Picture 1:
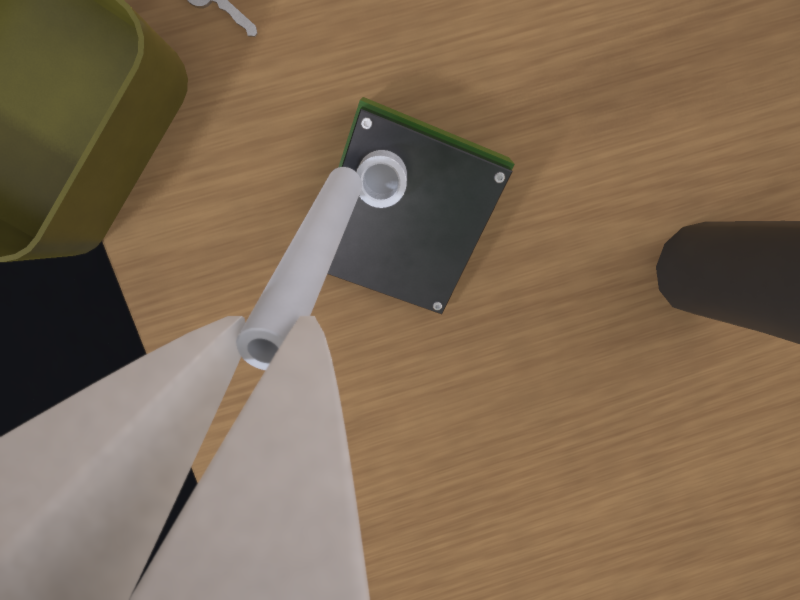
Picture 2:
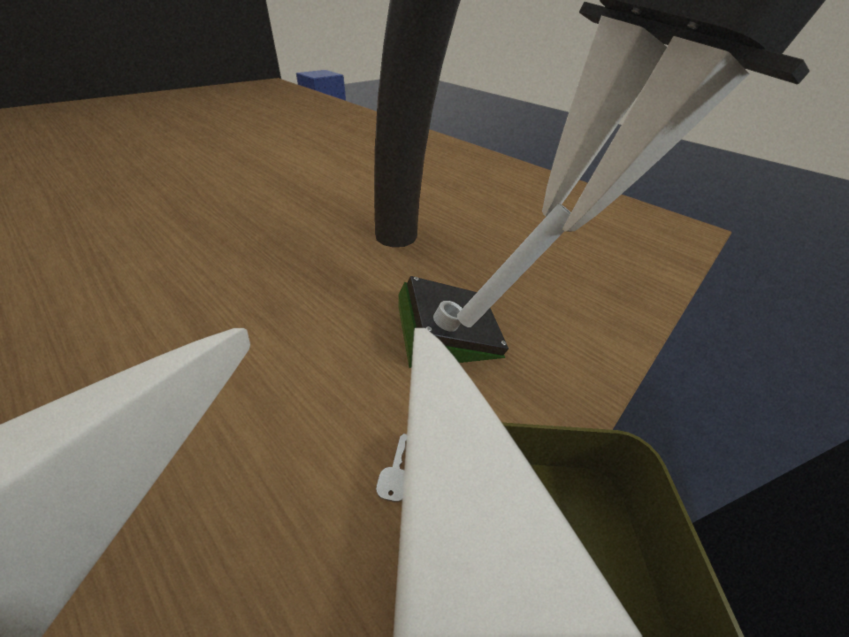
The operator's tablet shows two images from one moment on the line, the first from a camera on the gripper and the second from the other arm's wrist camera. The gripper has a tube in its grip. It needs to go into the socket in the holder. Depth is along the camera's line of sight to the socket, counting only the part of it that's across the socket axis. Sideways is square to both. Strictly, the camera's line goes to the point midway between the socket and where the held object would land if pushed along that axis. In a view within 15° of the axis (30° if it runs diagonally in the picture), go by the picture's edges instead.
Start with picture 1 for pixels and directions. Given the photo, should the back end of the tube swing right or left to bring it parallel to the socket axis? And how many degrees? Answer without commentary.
0 degrees

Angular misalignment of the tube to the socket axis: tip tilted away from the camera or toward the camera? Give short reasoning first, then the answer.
Tip at (345, 183)
50 mm back along its center line: (322, 230)
If it were straight, that would be at (329, 213)
The difference has a component of 19.0 px away from the camera
At about 2.19 px/mm, that's 19.0 / 2.19 = 8.7 mm
Its back end leans asin(8.7 / 50) = 10° that way, so its tip points toward the camera
So: Toward
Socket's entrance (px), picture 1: (380, 182)
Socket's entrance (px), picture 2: (452, 309)
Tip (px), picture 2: (464, 320)
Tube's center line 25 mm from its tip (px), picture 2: (481, 302)
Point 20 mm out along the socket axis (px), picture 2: (462, 294)
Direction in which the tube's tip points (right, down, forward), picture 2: [-0.55, 0.65, 0.52]
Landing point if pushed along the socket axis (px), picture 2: (462, 323)
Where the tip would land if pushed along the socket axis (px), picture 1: (346, 181)

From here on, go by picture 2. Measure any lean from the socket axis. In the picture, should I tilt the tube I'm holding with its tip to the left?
No
